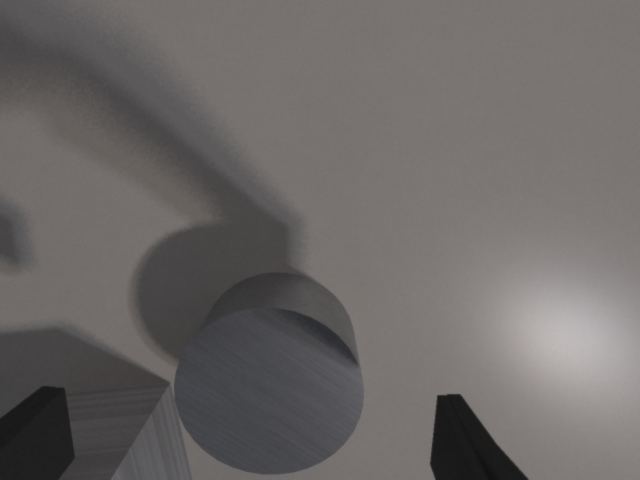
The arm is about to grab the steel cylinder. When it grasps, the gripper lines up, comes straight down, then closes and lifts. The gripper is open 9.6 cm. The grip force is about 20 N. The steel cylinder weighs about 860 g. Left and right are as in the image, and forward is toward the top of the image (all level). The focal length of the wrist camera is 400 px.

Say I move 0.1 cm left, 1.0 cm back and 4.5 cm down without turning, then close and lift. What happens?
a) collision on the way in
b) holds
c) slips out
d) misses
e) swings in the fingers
b

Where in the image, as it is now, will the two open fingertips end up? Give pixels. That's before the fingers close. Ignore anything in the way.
(144, 365) and (397, 370)

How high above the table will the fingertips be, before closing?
1.6 cm
